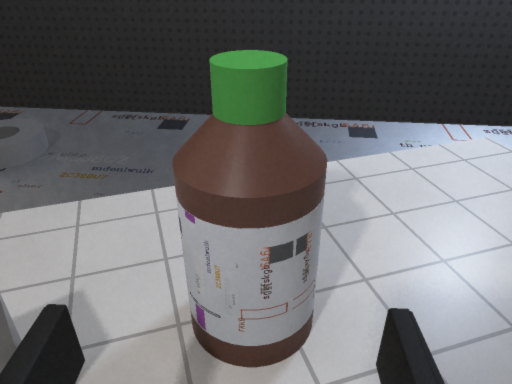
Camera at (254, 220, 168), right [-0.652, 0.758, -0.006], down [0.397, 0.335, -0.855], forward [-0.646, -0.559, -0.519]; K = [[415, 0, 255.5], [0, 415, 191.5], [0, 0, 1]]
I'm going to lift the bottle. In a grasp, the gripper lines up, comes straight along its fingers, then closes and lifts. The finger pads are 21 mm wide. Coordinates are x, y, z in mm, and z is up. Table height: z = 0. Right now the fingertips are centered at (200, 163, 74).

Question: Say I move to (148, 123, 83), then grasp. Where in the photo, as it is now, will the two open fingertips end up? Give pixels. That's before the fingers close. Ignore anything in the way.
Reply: (141, 186) and (352, 187)

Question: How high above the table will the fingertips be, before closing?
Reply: 83 mm

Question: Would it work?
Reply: Yes

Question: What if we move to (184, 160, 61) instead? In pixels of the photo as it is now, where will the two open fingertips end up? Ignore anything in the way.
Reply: (127, 326) and (389, 329)

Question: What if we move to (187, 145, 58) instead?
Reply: (96, 313) and (344, 316)

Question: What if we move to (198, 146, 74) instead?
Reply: (57, 300) and (334, 303)

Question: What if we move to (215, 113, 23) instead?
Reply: (6, 376) and (223, 380)

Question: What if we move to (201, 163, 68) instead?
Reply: (78, 348) and (376, 353)
